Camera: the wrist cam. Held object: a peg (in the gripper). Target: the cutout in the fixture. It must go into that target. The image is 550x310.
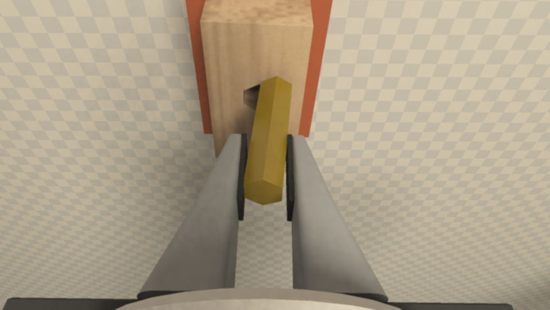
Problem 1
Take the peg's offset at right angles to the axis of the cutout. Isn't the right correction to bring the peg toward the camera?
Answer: No
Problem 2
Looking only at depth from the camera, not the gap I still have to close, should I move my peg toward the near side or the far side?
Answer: Toward the far side.
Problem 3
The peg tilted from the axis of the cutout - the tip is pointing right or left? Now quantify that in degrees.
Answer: right, 5°
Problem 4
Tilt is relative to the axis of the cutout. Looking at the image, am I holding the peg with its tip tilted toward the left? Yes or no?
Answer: No
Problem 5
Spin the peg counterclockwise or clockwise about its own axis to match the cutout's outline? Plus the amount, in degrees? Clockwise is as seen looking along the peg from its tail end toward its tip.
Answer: clockwise, 1°
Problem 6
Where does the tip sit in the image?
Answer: (276, 90)
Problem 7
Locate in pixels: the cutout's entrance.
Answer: (258, 98)
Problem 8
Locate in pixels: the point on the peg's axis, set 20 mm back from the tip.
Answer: (270, 131)
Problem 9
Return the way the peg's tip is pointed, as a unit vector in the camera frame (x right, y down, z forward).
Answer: [0.09, -0.76, 0.64]
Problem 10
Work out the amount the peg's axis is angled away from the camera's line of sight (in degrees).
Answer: 40°
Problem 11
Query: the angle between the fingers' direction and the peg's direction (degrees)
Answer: 5°
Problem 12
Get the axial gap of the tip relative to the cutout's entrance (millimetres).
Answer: 2.7 mm
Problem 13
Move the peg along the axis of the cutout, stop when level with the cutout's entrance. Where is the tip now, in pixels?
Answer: (276, 85)
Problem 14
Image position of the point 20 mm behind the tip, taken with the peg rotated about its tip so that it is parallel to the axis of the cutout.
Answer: (276, 131)
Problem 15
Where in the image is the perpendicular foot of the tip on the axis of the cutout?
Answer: (258, 103)
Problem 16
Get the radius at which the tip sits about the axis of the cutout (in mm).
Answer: 8.9 mm
